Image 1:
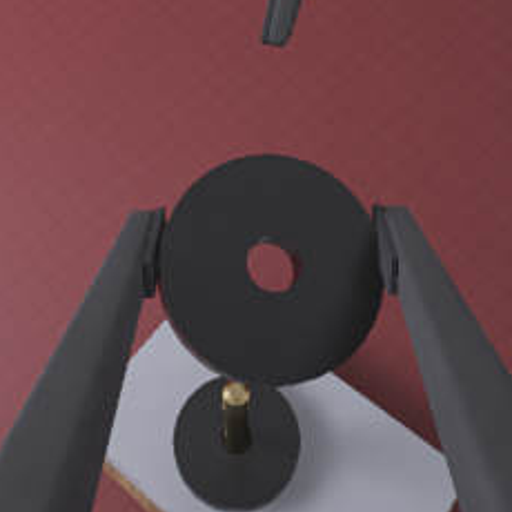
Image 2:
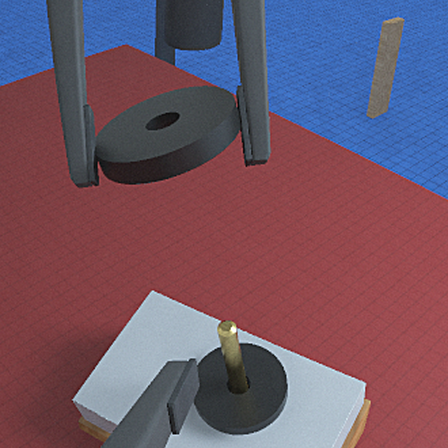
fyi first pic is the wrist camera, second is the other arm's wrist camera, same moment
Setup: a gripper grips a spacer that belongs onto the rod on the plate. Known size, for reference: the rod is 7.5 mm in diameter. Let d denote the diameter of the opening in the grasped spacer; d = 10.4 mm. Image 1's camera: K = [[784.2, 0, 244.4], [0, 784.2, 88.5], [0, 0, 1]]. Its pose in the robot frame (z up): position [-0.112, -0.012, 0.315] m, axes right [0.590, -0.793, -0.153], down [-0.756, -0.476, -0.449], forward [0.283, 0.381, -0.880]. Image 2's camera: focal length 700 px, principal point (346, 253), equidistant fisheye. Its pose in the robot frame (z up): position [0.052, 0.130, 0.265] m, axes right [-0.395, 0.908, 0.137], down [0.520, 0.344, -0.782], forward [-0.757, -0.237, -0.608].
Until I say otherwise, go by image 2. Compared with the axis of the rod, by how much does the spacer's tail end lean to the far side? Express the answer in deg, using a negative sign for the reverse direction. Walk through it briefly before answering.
If it were straight, the spacer would be seen about 49° from end-on
It's seen about 66° from end-on
Its tail end leans 66 - 49 = 17° to the far side, so its leading end points to the near side
Answer: 17

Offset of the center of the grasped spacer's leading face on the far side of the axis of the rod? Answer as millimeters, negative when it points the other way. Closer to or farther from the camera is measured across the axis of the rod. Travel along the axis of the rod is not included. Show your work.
Image 2: leading end at (170, 142), rod at (226, 326)
Image 1: leading end at (267, 270), rod at (236, 390)
Let g be the gap along the axis, d the offset away from image 2's camera, and s the offset to the right in image 2
s ≈ -5.7 mm
In image 2 it looks 54.7 mm out along the axis: 0.55 g + 0.84 d + 0.02 s = 54.7
In image 1 it looks 21.8 mm out along the axis: 0.31 g - 0.95 d - 0.05 s = 21.8
Solving: g = 89.6 mm, d = 6.6 mm
Answer: 6.6
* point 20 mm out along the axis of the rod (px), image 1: (236, 366)
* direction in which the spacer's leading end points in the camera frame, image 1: [-0.17, 0.39, 0.91]
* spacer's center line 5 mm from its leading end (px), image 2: (165, 128)
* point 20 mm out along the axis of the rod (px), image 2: (220, 296)
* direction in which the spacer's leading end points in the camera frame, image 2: [0.19, 0.77, 0.61]
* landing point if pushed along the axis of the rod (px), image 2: (208, 315)
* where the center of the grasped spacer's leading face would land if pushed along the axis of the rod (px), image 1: (257, 413)

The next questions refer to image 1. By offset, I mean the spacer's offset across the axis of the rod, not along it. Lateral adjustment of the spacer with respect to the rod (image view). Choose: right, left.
Left

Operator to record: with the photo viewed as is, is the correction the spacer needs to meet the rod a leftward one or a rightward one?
Leftward
